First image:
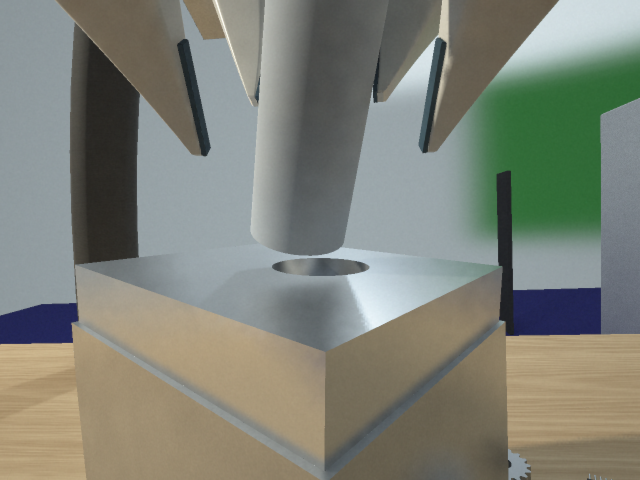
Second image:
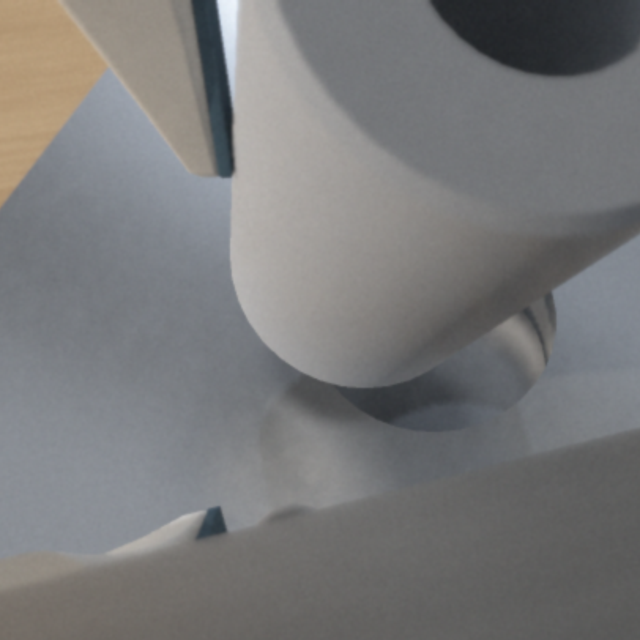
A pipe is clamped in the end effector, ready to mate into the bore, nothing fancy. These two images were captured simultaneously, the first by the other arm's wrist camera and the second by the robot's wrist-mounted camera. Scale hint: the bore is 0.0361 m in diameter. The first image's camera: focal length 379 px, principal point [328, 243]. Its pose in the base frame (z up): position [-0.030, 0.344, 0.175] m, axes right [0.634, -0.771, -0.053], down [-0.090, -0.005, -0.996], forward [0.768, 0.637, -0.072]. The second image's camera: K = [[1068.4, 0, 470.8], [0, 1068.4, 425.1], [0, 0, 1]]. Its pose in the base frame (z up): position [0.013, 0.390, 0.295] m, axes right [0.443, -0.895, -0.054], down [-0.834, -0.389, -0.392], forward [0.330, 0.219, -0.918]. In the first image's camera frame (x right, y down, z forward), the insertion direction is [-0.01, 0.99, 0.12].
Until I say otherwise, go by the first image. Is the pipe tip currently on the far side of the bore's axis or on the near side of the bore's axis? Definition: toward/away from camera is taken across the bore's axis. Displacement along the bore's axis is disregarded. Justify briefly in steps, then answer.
The first image: leading end at [298, 233], bore at [320, 265]
The second image: leading end at [362, 259], bore at [434, 317]
Let g be the gap along the axis, d the offset away from the first image's camera, and s the offset to the right in the first image
s ≈ -8.6 mm
In the first image it looks 12.4 mm out along the axis: 0.98 g + 0.18 d + 0.01 s = 12.4
In the second image it looks 8.2 mm out along the axis: 0.45 g + 0.87 d + 0.21 s = 8.2
Solving: g = 11.7 mm, d = 5.4 mm
Final answer: Far side
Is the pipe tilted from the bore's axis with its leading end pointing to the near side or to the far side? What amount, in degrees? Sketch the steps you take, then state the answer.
If it were straight, the pipe would be seen about 84° from end-on
It's seen about 65° from end-on
Its rear end leans 84 - 65 = 19° to the near side, so its leading end points to the far side
Final answer: 19° to the far side
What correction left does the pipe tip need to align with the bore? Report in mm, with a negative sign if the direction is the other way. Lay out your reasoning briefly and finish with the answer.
Leading end at [298, 233], bore at [320, 265]
Gap along the axis ≈ 11.7 mm
Pushed straight in, it lands at [298, 263]
Its miss has a component of 22.7 px left
Scale that way ≈ 2.65 px/mm
Offset = 22.7 / 2.65 = 8.6 mm
Final answer: -8.6
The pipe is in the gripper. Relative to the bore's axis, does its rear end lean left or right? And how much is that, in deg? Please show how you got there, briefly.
Leading end at [298, 233]
50 mm back along its center line: [315, 93]
If it were straight, that would be at [298, 96]
The difference has a component of 17.8 px right
At about 2.92 px/mm, that's 17.8 / 2.92 = 6.1 mm
Its rear end leans asin(6.1 / 50) = 7° that way, so its leading end points left
Final answer: 7° right
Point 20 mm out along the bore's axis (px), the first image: [321, 211]
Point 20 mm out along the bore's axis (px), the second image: [432, 247]
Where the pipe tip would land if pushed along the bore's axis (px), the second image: [368, 299]
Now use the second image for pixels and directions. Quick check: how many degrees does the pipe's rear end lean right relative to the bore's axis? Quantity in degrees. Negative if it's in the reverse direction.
+10
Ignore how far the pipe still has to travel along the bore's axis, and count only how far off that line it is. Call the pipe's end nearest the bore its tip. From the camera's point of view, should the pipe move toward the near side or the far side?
Toward the near side.
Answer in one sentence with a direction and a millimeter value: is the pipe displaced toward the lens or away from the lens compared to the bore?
It is displaced 3.9 mm away from the lens.
